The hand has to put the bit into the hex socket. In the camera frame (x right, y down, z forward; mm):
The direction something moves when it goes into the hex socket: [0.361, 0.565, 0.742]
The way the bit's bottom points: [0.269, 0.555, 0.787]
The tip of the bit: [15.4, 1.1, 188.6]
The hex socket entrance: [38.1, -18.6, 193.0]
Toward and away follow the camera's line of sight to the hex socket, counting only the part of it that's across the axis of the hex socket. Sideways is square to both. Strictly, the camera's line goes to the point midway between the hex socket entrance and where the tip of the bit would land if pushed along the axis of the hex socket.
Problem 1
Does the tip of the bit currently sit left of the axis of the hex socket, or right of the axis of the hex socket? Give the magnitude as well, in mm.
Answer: 28 mm left
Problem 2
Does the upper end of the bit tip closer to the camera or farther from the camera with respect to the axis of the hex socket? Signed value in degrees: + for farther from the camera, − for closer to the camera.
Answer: -3
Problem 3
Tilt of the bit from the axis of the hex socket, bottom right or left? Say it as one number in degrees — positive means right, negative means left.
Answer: -5
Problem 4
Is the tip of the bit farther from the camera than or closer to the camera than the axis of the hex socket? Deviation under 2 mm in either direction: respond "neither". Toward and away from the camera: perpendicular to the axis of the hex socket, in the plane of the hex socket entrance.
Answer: Closer
